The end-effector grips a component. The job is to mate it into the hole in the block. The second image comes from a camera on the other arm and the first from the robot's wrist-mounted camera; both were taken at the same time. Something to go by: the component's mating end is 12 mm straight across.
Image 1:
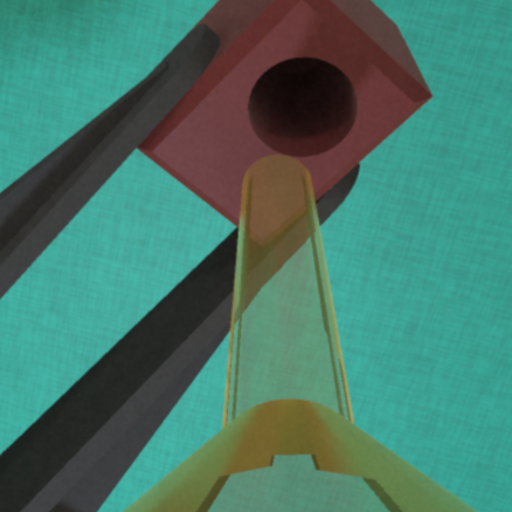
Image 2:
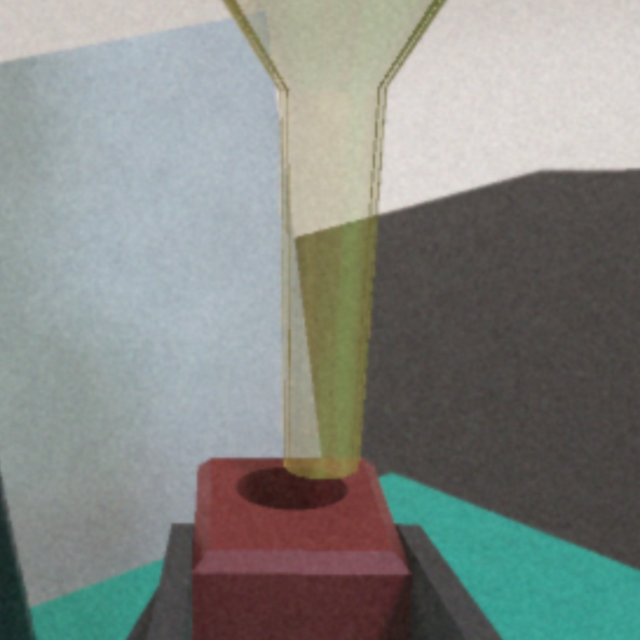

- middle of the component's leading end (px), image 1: (277, 185)
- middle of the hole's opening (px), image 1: (302, 108)
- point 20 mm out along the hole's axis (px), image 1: (312, 178)
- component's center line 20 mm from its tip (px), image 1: (281, 272)
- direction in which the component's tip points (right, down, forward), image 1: [0.01, -0.42, 0.91]
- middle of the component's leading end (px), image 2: (320, 464)
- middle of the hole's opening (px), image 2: (291, 487)
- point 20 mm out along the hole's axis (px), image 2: (294, 349)
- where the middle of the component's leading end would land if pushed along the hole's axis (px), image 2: (319, 513)
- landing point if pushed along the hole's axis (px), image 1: (276, 161)
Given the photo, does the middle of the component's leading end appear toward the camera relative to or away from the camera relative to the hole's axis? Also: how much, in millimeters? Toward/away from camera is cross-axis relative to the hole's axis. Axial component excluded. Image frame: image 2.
8.4 mm toward
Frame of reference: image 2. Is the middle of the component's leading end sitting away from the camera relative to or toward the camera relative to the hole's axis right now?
toward
